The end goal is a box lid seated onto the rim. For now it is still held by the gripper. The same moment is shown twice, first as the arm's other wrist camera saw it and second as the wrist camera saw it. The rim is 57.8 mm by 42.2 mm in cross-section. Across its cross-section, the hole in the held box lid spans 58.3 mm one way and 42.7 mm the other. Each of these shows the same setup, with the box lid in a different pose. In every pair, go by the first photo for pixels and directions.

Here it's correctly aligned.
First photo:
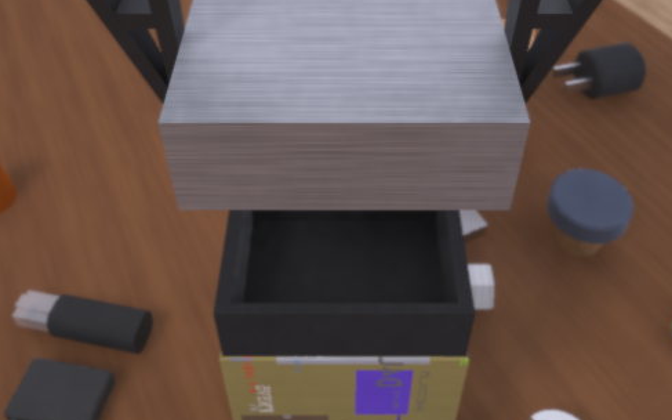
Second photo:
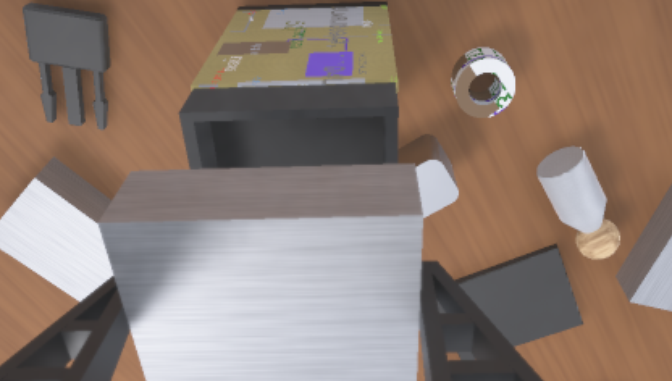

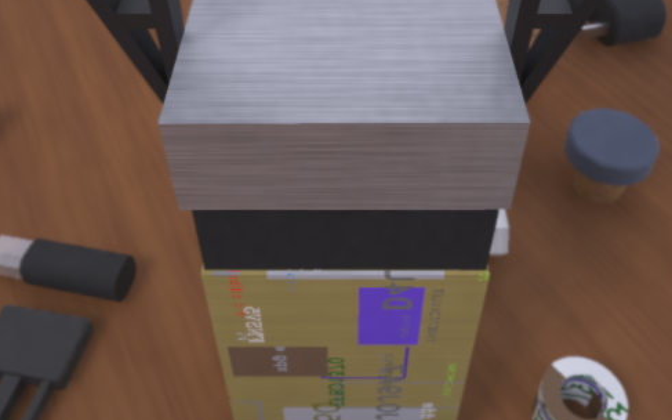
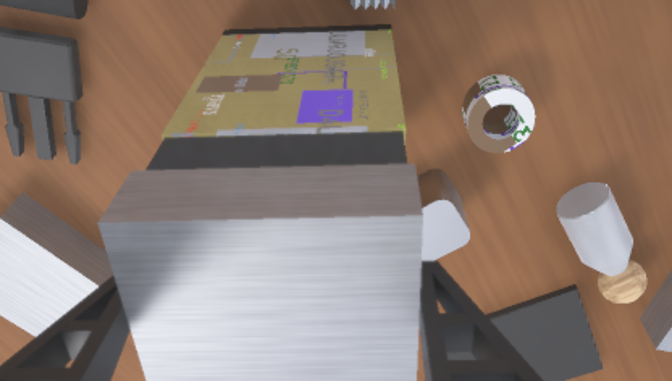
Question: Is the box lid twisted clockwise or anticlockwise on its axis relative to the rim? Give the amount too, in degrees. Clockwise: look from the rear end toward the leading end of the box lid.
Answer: 0°

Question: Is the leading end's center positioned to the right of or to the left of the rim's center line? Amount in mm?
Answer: 0 mm

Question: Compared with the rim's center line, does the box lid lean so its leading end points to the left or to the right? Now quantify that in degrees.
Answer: 0°

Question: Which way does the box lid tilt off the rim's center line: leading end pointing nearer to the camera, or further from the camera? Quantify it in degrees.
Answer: 0°

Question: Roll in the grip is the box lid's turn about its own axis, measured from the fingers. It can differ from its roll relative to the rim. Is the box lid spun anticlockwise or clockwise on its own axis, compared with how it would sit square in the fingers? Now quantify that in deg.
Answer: 0°

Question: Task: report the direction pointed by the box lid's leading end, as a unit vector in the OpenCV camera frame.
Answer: [0.00, 0.75, 0.66]

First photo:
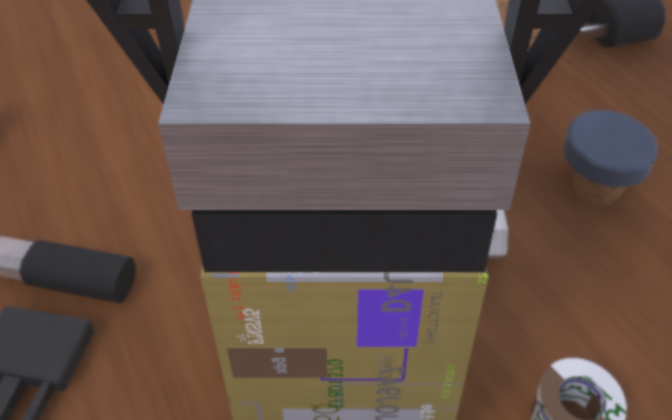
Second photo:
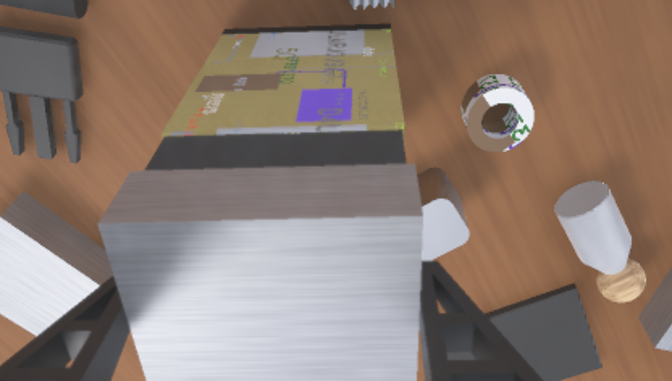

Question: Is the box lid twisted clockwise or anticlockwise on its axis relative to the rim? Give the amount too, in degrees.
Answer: 0°

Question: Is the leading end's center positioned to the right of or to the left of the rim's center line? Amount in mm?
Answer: 0 mm

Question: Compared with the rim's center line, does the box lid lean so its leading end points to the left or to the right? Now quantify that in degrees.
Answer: 0°

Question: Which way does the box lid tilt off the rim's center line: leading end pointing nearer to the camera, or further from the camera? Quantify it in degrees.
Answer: 0°

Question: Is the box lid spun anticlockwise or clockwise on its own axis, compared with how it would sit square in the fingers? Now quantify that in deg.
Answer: 0°

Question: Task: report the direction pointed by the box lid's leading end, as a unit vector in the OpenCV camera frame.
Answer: [0.00, 0.75, 0.66]
